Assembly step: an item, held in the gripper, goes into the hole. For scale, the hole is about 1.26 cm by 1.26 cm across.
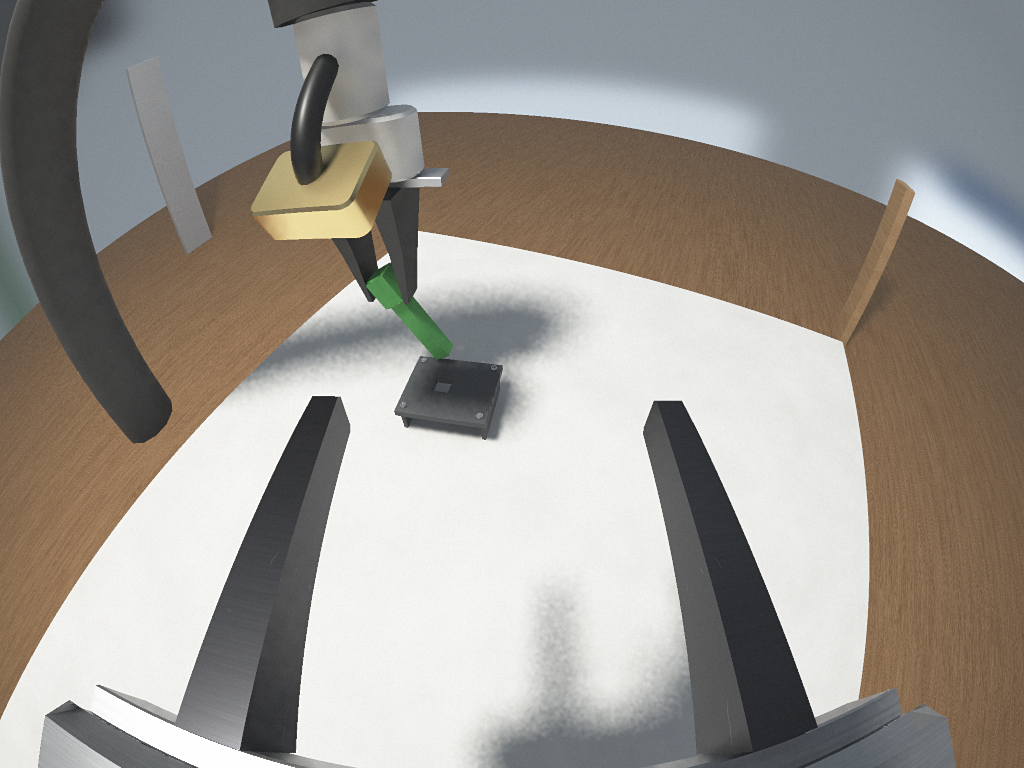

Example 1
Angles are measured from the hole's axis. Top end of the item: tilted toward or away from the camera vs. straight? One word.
away
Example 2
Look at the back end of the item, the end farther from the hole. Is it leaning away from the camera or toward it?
Away
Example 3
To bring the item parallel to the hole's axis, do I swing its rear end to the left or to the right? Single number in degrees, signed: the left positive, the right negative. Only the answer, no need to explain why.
-27
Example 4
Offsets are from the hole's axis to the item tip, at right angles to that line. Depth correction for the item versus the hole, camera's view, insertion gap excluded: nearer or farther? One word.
nearer
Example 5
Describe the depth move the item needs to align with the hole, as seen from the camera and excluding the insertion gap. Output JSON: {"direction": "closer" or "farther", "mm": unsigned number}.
{"direction": "closer", "mm": 26.3}
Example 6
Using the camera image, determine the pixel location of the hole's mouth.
(442, 384)
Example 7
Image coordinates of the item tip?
(445, 353)
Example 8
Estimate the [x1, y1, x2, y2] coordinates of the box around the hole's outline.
[431, 377, 452, 392]
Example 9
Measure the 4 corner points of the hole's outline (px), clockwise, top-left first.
(436, 377), (452, 379), (447, 392), (431, 390)
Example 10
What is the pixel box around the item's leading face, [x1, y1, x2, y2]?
[438, 346, 452, 359]
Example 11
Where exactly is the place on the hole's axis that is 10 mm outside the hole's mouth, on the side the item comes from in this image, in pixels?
(440, 375)
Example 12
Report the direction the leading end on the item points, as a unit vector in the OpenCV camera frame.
[0.51, 0.64, 0.58]
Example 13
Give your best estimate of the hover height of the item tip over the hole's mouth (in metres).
0.0065
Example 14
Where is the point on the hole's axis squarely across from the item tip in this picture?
(440, 378)
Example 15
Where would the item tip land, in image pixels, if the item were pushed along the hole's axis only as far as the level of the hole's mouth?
(446, 359)
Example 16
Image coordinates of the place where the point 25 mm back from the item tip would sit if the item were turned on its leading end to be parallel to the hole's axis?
(441, 327)
